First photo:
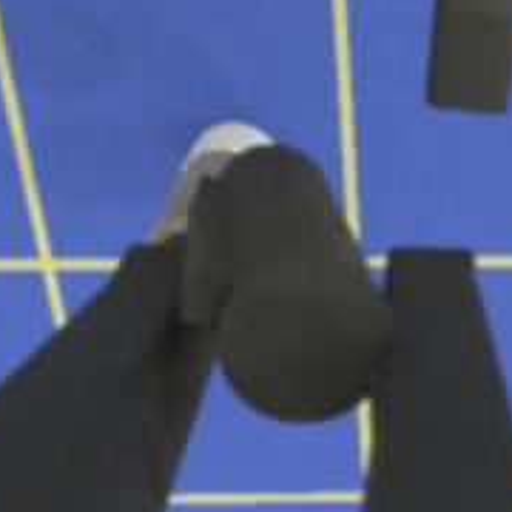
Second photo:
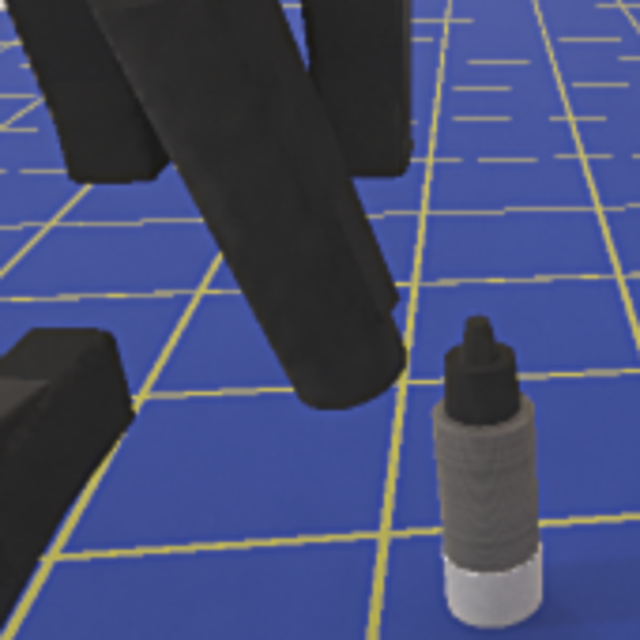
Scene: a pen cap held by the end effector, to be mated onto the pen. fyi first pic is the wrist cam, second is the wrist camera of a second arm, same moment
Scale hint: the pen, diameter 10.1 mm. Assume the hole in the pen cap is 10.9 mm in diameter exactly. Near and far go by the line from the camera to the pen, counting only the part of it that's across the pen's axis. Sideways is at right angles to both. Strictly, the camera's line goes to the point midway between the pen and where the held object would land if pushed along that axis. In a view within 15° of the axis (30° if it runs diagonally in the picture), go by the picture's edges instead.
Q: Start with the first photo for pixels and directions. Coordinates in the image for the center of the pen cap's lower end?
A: (272, 200)

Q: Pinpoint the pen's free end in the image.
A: (172, 316)

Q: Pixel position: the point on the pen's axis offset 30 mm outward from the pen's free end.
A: (100, 482)

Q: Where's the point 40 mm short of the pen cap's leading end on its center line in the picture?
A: (302, 322)

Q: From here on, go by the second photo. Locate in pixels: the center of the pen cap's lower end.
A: (352, 372)

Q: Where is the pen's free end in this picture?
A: (477, 320)

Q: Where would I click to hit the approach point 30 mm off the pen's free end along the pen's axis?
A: (462, 79)

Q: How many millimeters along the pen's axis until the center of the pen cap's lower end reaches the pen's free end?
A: 2.0 mm

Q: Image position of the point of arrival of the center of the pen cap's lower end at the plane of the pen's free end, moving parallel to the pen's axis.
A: (354, 388)

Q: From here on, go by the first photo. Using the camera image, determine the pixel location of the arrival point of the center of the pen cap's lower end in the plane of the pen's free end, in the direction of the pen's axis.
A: (274, 192)

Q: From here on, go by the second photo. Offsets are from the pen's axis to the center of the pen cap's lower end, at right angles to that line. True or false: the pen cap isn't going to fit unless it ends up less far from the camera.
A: False

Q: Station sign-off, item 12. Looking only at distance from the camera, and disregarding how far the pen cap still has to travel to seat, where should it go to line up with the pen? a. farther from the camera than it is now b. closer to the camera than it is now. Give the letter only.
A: a

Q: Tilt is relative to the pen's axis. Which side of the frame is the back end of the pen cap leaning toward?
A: Left

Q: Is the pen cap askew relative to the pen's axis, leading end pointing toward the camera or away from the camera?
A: away

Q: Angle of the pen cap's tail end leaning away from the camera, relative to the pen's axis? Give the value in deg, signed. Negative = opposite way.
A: -11
